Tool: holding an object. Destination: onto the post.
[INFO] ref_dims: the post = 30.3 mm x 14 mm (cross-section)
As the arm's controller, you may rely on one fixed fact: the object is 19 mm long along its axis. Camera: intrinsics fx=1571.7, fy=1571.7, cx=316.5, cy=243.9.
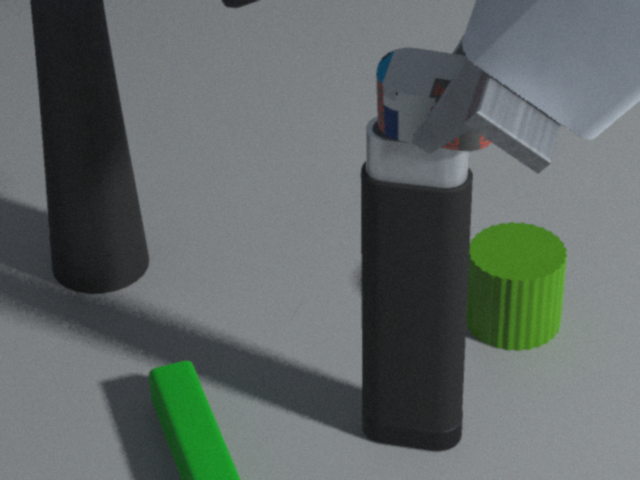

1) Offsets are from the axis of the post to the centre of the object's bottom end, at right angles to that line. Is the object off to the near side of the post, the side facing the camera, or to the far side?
near
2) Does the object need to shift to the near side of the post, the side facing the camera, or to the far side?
far
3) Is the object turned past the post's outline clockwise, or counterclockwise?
clockwise
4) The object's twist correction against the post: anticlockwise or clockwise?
The twist correction is anticlockwise.
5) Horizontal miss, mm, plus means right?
5.9 mm
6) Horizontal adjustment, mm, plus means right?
-5.9 mm
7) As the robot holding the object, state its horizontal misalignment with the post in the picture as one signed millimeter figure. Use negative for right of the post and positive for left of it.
-5.9 mm
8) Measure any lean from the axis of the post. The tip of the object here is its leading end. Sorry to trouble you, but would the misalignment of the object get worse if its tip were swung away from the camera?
Yes
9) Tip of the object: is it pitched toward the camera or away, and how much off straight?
Away, 13°
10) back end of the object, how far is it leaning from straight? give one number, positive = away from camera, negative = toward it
-13°
